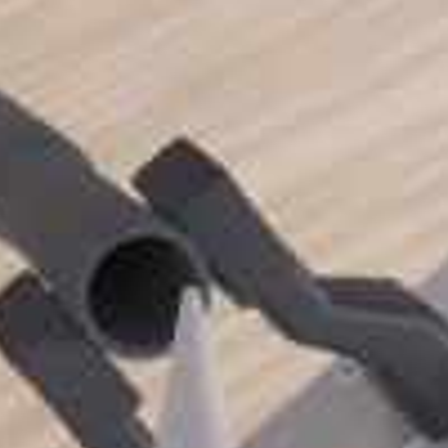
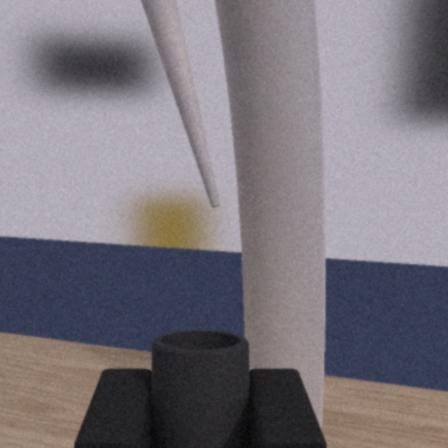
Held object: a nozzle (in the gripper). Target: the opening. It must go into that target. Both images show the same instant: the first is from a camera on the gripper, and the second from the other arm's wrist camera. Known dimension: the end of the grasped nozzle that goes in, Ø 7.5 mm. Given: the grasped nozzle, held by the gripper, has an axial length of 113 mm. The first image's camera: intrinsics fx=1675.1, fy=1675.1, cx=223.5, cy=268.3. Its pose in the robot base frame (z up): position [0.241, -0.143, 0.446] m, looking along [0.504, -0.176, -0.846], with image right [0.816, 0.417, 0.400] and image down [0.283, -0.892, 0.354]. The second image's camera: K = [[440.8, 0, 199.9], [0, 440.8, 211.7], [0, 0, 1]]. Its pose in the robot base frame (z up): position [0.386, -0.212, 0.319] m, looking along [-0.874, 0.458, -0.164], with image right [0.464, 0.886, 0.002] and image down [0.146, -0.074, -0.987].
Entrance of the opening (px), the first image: [144, 293]
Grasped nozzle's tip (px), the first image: [190, 293]
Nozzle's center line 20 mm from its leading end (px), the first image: [192, 370]
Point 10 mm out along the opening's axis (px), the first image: [166, 313]
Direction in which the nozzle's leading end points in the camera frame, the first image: [-0.02, -0.31, 0.95]
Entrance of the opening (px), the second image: [200, 339]
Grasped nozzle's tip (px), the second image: [215, 206]
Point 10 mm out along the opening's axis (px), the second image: [200, 277]
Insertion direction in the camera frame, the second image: [0.00, 1.00, -0.06]
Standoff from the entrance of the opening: 22 mm
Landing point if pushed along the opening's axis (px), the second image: [216, 334]
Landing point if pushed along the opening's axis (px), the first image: [140, 251]
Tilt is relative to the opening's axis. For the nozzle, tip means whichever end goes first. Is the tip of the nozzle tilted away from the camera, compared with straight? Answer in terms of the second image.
No
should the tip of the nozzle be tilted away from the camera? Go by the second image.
yes
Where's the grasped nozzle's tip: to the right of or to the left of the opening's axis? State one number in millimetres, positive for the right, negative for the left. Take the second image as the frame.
3
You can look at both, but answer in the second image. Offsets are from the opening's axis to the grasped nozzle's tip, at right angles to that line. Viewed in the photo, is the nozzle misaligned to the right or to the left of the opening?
Right
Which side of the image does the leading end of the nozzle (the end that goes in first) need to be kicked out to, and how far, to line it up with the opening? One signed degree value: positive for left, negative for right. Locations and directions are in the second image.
15°
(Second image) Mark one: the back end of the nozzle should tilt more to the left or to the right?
right
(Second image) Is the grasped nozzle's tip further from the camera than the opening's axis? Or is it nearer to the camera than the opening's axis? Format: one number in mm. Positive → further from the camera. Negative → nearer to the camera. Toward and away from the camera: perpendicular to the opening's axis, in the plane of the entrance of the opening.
4
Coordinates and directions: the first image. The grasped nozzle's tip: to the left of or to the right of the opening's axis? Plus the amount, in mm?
0 mm
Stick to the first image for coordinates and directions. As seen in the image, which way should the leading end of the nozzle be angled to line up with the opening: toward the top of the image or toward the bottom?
bottom
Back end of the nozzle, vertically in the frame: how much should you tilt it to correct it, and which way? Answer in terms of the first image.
6°, up
